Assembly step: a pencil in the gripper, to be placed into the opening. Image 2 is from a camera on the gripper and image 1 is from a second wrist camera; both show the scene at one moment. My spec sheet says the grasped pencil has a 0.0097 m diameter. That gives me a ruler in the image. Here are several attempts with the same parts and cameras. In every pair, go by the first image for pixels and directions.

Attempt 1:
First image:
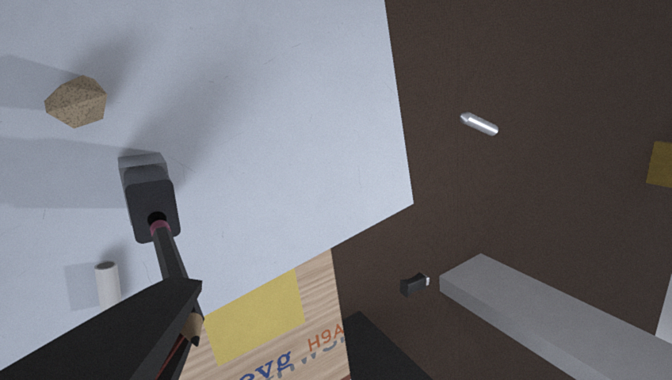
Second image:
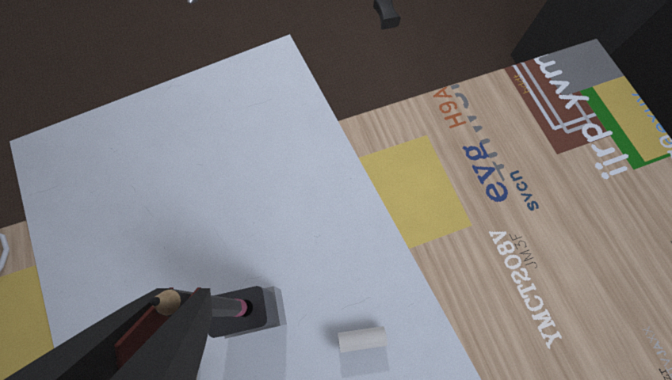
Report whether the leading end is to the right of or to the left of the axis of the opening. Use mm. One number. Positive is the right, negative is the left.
0.0
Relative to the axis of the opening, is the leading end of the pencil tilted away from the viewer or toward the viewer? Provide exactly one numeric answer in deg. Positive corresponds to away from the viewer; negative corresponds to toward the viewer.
0
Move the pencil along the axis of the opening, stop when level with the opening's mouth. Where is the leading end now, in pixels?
(157, 220)
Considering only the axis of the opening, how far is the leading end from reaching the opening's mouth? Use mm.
13.4 mm

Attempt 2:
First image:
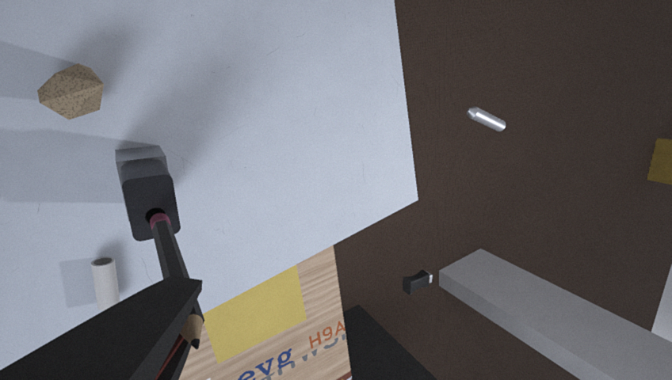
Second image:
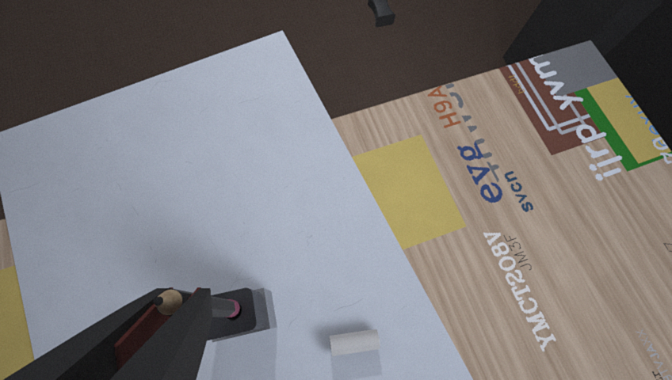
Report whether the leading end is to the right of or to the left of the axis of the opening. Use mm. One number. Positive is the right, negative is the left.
+1.2
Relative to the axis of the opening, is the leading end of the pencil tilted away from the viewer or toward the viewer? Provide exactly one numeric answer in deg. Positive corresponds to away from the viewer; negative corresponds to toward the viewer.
-1
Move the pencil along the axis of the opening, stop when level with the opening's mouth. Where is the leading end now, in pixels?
(158, 217)
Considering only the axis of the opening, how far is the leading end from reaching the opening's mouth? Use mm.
5.0 mm

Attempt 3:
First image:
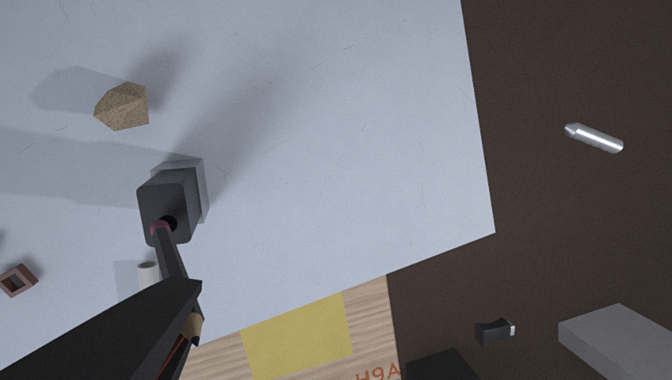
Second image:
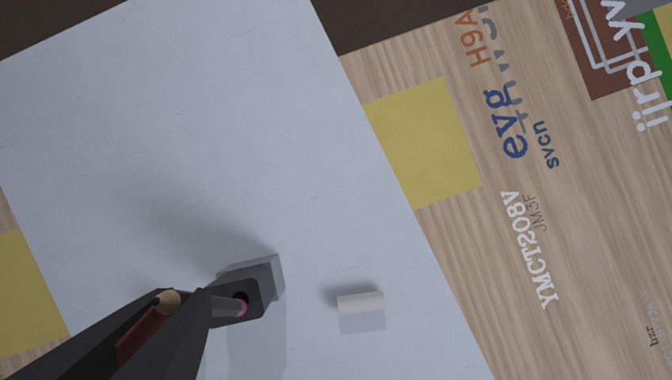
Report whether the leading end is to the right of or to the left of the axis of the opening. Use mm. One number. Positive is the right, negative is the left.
-3.2
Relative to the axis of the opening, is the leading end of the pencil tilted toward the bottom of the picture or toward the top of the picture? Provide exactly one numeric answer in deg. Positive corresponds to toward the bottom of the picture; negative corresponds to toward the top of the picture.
-3
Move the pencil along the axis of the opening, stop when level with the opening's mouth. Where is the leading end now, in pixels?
(161, 224)
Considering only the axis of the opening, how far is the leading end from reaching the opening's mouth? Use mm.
4.8 mm

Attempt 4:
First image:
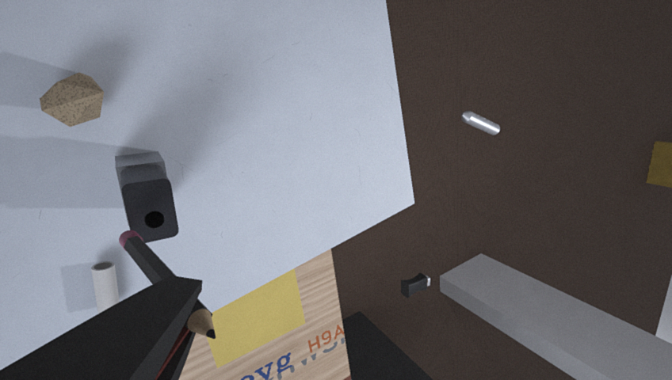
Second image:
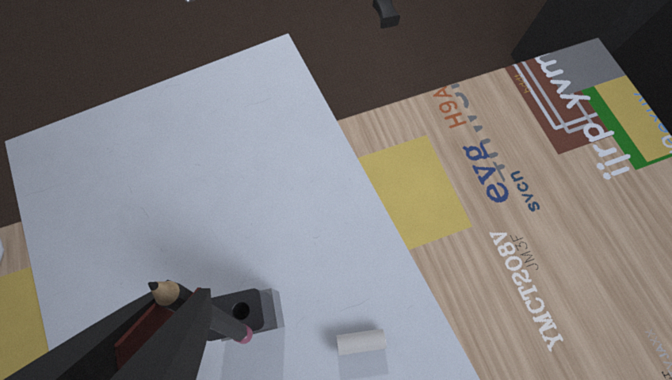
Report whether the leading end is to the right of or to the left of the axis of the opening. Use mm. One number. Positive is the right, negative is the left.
-14.4
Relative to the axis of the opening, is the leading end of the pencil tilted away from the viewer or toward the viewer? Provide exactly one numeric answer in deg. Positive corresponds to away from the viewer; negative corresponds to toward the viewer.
+1
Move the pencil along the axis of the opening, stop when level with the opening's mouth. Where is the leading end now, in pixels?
(127, 230)
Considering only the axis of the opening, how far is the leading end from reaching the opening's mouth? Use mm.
11.9 mm
